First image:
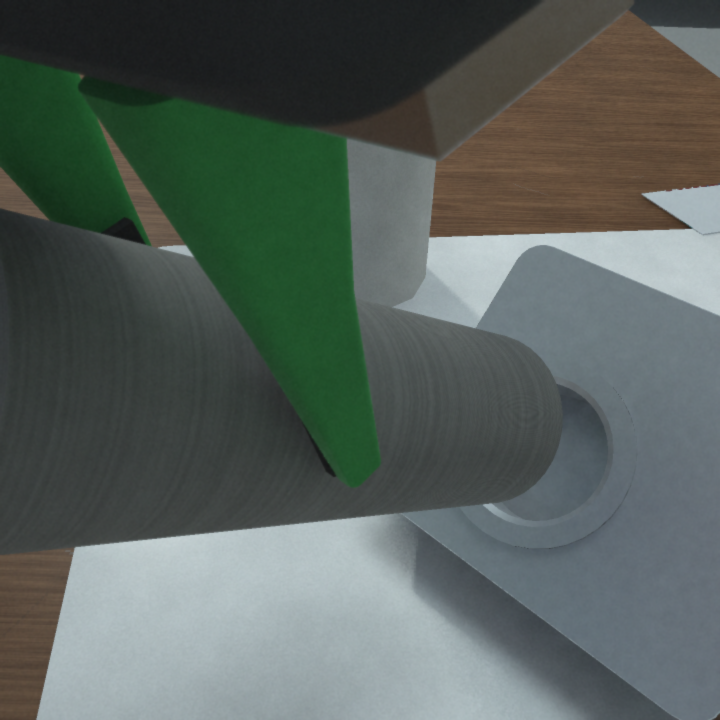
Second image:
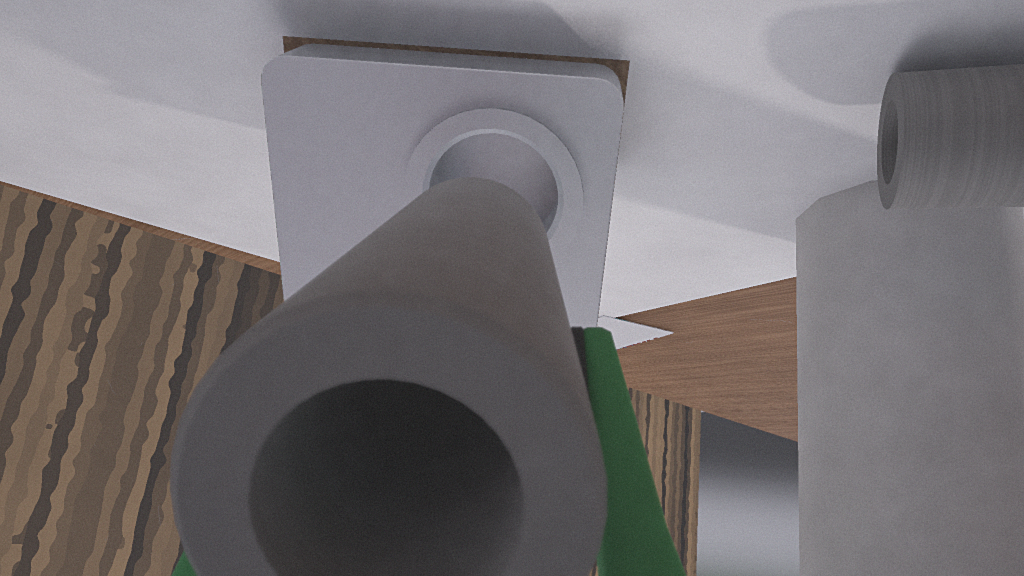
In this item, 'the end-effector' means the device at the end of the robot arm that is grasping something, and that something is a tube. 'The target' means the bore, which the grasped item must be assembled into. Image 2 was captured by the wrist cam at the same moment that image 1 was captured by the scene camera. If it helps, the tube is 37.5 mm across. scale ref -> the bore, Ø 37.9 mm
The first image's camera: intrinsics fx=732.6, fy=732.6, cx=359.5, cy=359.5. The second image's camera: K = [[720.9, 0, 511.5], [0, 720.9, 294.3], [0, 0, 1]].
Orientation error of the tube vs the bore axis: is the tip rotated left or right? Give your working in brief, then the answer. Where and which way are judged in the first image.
Tip at [482, 417]
50 mm back along its center line: [333, 406]
If it were straight, that would be at [381, 354]
The difference has a component of 53.3 px left
At about 5.32 px/mm, that's 53.3 / 5.32 = 10.0 mm
Its tail end leans asin(10.0 / 50) = 12° that way, so its tip points right
Answer: right
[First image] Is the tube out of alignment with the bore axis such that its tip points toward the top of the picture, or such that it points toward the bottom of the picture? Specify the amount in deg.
up, 8 degrees
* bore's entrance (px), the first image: [533, 448]
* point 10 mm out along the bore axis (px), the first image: [522, 441]
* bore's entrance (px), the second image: [492, 199]
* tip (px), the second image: [471, 256]
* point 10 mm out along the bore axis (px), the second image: [487, 211]
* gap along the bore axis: 40.6 mm
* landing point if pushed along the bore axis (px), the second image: [492, 199]
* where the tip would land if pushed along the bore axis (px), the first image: [533, 449]
